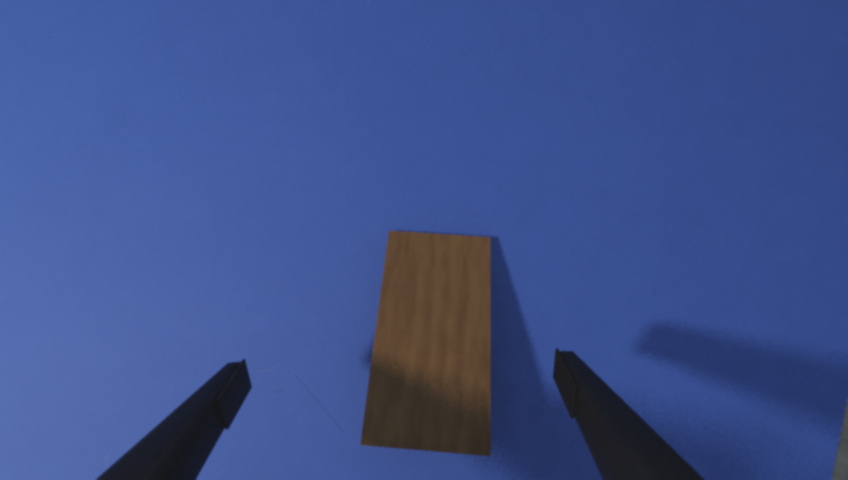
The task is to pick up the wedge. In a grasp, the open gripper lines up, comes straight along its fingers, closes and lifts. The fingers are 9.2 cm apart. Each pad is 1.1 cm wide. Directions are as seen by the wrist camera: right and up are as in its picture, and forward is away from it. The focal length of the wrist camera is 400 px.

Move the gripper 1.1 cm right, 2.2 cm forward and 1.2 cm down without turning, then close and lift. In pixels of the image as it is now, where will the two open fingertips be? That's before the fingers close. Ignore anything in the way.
(305, 385) and (564, 377)

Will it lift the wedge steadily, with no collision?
Yes

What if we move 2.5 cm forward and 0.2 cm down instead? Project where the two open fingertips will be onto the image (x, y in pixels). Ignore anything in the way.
(278, 354) and (531, 346)

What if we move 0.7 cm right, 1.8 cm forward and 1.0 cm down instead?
(290, 384) and (556, 376)

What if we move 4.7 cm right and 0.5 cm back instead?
(402, 379) and (723, 368)

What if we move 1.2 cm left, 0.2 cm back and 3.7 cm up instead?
(205, 249) and (514, 237)

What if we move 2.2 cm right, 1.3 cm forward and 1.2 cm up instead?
(330, 324) and (606, 315)

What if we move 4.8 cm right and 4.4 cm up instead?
(406, 227) and (713, 216)
